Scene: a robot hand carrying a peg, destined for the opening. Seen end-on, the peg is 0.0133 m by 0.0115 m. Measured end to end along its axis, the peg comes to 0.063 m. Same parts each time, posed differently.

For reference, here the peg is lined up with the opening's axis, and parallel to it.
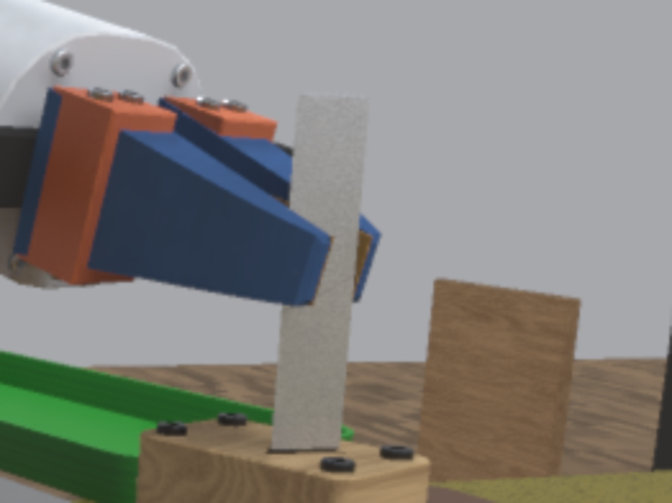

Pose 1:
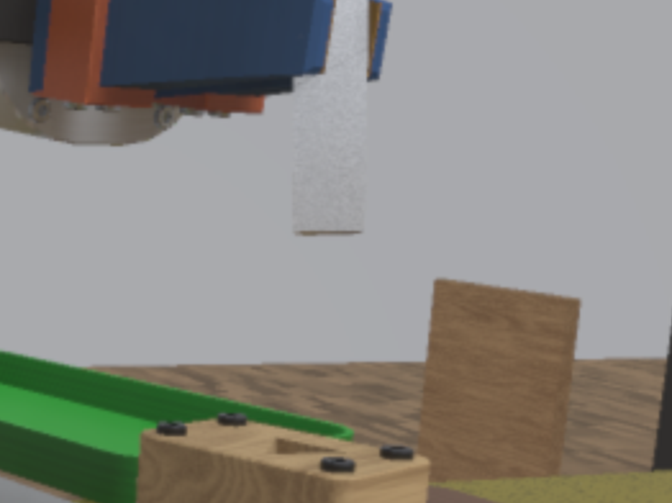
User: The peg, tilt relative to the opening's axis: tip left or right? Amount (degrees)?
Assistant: right, 4 degrees

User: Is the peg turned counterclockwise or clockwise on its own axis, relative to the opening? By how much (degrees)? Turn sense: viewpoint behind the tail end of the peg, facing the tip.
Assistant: clockwise, 3 degrees

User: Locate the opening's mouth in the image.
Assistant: [296, 448]

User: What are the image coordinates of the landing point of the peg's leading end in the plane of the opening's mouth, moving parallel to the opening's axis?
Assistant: [303, 447]

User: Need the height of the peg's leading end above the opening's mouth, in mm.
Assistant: 38.6 mm

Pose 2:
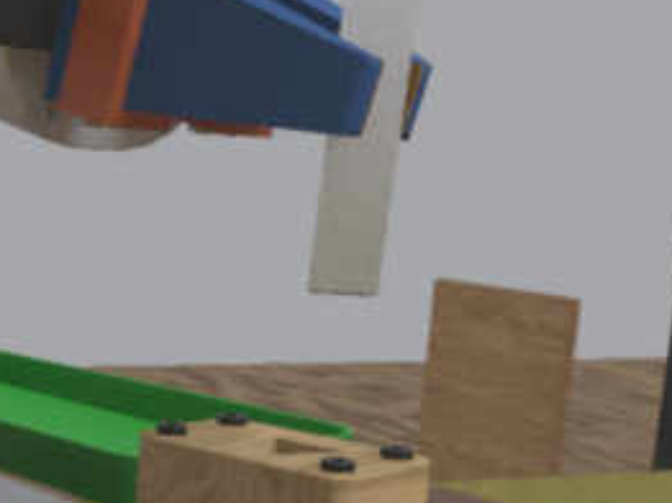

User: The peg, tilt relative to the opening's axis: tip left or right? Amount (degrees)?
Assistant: left, 3 degrees

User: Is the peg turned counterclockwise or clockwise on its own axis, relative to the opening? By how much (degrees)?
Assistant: 0 degrees

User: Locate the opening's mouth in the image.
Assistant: [296, 448]

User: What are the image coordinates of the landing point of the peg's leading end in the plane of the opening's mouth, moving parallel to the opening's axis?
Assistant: [319, 453]

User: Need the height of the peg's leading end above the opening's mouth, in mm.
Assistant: 28.9 mm

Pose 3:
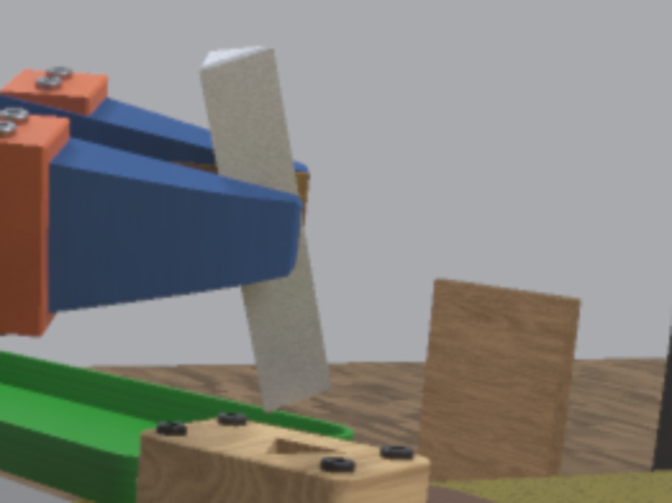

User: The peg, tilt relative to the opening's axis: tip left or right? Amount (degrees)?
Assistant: right, 13 degrees

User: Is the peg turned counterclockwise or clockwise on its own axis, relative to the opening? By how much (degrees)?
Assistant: counterclockwise, 3 degrees

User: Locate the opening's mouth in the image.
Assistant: [296, 448]

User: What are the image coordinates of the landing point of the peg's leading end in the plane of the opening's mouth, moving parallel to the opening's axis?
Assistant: [285, 446]

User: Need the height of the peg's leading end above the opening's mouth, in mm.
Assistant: 9.2 mm

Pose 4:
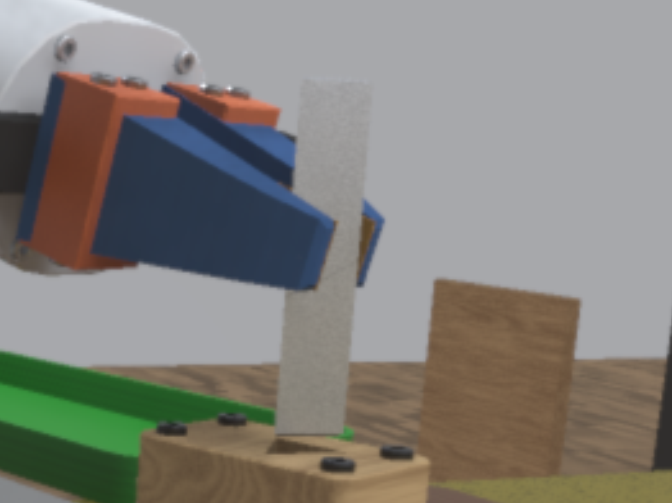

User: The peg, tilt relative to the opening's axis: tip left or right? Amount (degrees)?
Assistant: 0 degrees

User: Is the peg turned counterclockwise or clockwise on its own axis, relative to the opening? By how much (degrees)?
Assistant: 0 degrees

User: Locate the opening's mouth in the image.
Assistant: [296, 448]

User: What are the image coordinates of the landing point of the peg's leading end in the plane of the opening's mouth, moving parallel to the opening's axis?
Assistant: [299, 447]

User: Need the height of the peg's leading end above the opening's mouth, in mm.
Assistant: 2.7 mm

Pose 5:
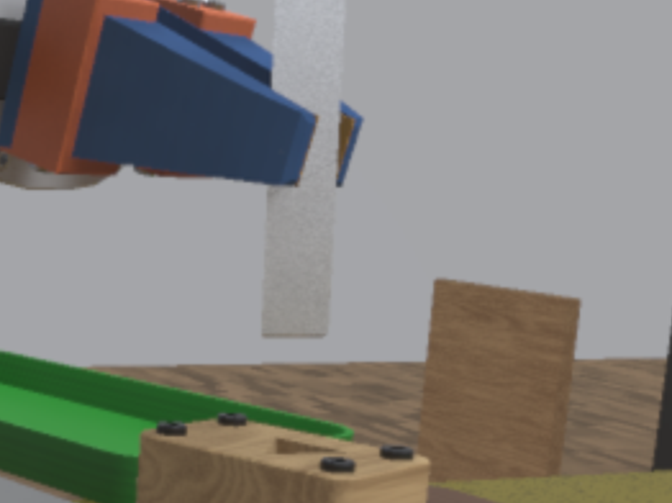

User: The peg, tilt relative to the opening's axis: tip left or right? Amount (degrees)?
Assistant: right, 2 degrees

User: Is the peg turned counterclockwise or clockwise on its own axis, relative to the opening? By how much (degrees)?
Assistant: counterclockwise, 2 degrees

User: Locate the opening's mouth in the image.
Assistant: [296, 448]

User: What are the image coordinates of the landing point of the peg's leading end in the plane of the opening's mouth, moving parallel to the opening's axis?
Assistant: [277, 441]

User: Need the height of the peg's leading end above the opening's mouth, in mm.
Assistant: 19.8 mm

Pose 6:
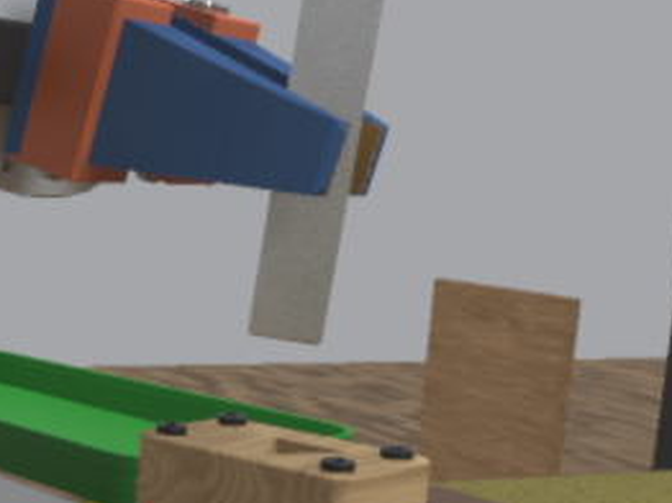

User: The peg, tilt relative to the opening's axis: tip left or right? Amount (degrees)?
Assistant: left, 5 degrees

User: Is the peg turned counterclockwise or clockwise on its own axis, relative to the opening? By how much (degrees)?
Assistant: clockwise, 23 degrees

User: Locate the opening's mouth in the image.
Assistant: [296, 448]

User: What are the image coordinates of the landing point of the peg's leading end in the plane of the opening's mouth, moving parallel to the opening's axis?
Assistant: [276, 443]

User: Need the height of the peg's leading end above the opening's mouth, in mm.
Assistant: 19.9 mm

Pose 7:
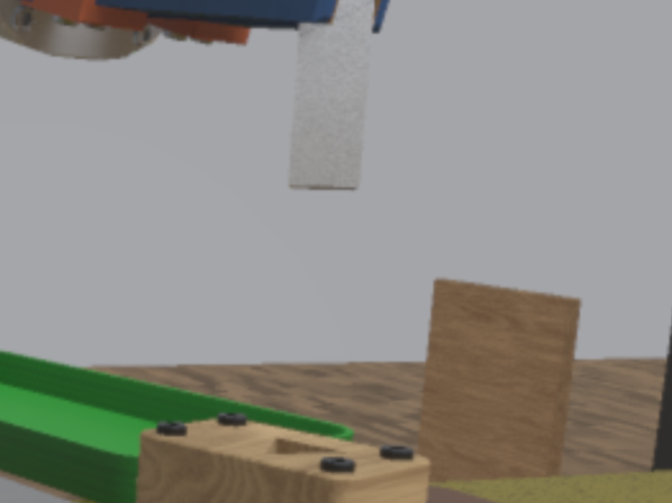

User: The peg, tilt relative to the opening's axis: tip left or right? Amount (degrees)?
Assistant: 0 degrees

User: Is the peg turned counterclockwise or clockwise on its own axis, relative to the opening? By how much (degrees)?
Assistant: 0 degrees

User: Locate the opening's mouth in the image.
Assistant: [296, 448]

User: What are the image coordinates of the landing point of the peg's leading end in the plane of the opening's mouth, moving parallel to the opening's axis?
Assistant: [293, 448]

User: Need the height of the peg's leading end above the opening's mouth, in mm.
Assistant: 46.5 mm
